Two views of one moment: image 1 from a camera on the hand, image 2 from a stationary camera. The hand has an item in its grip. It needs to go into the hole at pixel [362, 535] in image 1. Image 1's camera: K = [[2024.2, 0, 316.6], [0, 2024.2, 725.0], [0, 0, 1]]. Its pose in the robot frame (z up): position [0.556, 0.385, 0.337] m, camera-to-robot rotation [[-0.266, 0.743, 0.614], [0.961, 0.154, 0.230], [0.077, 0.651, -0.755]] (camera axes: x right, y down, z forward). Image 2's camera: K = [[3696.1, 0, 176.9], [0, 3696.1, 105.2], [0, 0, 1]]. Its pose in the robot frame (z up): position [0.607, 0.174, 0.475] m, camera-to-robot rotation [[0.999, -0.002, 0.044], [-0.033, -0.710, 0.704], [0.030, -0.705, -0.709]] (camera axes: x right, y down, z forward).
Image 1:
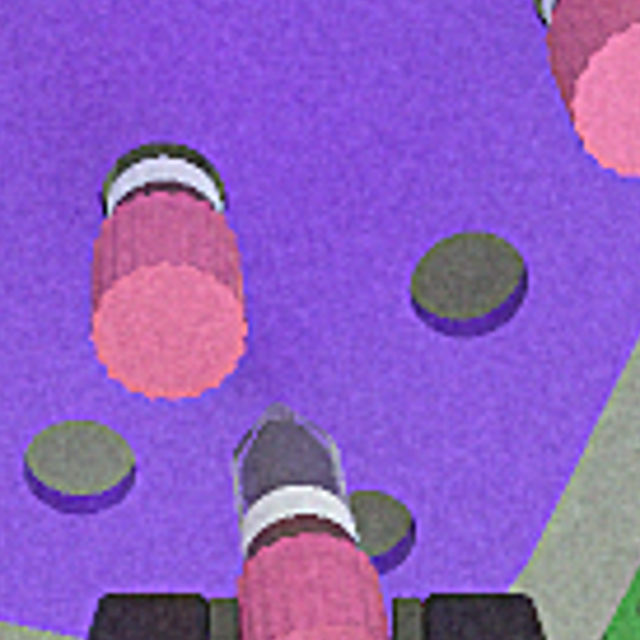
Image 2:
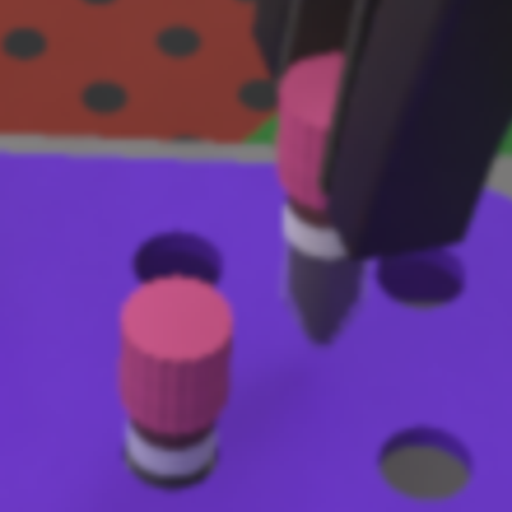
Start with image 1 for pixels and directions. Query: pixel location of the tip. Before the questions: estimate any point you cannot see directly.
[277, 413]
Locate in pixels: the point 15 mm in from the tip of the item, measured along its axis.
[294, 519]
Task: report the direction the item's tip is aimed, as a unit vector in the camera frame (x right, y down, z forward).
[-0.10, -0.64, 0.76]
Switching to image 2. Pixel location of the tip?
[320, 344]
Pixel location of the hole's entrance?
[420, 274]
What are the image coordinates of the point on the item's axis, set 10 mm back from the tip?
[325, 275]
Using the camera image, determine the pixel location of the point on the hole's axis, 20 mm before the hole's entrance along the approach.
[436, 137]
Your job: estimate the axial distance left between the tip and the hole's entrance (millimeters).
1.4
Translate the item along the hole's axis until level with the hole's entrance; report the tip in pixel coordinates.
[320, 353]
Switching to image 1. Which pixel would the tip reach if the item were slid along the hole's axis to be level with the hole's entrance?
[276, 404]
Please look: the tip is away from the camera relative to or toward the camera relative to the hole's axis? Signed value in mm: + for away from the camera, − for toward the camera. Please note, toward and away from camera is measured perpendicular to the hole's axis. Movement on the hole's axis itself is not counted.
-14.1
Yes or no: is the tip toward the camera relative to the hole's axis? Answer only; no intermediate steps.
yes
